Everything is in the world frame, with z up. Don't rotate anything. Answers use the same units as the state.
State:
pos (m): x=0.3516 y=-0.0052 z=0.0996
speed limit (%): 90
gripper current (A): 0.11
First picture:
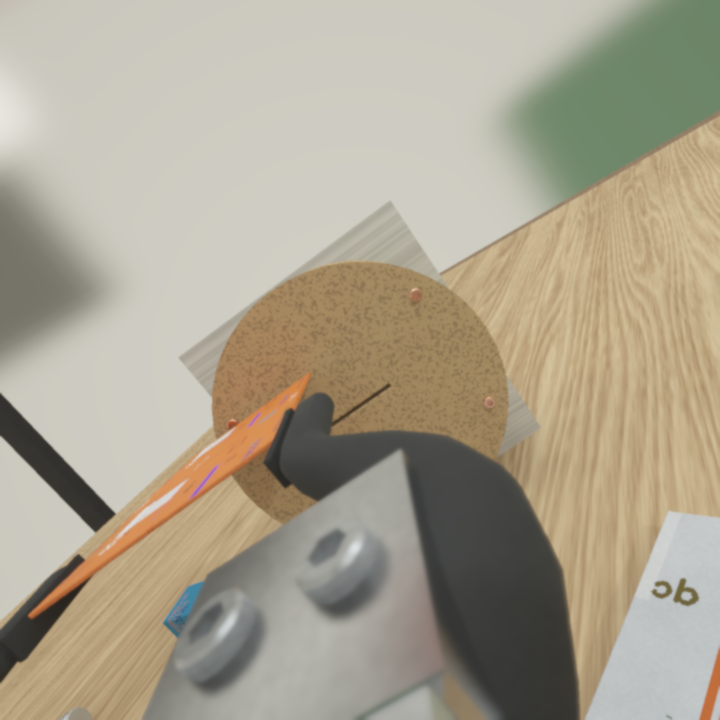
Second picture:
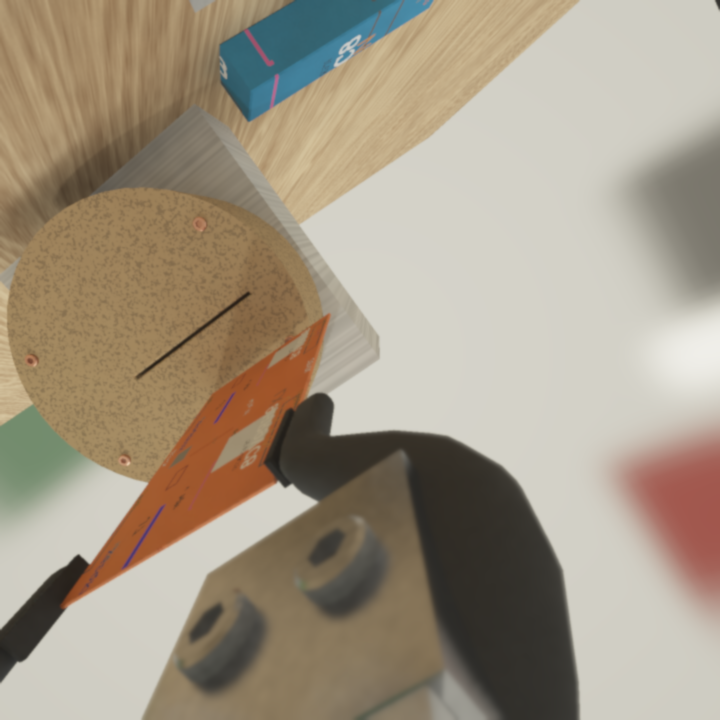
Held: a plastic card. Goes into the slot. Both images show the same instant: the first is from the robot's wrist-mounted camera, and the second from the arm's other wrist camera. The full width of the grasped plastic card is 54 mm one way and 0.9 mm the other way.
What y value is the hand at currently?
-0.0052 m
